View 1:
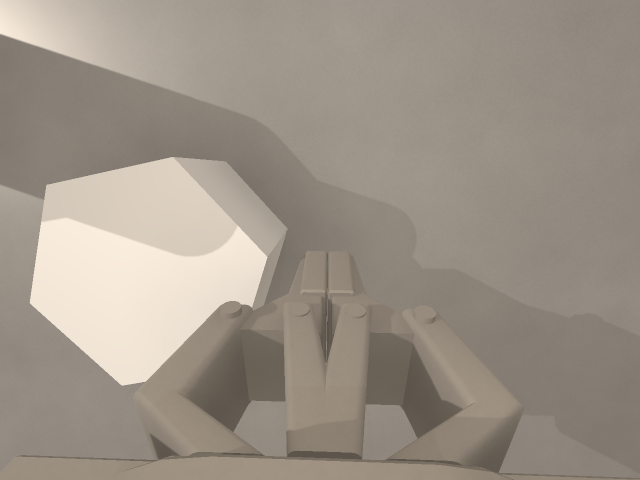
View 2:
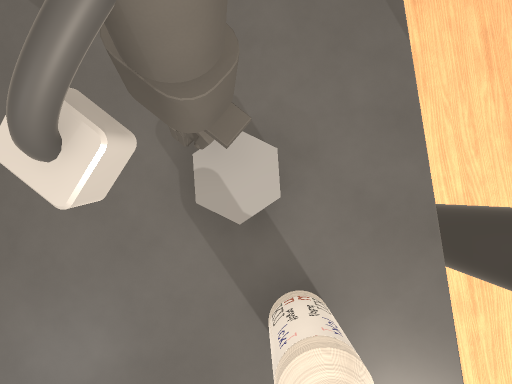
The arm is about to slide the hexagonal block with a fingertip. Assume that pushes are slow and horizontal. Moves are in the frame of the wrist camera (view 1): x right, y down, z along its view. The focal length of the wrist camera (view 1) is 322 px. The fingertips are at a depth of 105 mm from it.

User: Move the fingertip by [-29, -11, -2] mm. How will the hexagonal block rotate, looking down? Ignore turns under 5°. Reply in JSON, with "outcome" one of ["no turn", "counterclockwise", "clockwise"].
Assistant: {"outcome": "counterclockwise"}

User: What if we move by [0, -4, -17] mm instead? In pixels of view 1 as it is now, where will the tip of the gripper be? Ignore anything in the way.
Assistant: [330, 279]

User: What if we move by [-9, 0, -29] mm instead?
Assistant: [290, 302]
